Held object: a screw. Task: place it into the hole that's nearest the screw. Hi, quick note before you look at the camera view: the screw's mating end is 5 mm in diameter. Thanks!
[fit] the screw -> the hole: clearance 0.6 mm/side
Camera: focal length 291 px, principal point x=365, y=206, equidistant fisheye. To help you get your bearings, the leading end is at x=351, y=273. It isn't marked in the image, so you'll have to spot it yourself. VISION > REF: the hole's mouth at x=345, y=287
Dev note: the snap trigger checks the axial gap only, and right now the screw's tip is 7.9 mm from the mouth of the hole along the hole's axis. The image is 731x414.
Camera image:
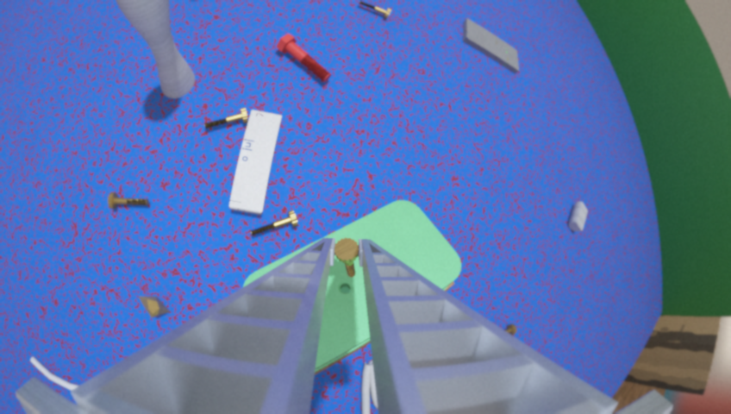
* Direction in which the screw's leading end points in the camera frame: [0.03, 0.56, 0.83]
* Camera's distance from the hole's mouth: 17.3 cm
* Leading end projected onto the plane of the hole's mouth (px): x=351, y=278
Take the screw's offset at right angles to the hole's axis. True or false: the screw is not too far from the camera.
False
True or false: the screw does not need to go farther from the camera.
True
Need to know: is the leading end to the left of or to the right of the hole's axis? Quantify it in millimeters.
Right, 3.2 mm
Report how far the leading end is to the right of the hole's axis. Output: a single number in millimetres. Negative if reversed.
3.2
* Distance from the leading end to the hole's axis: 6.9 mm
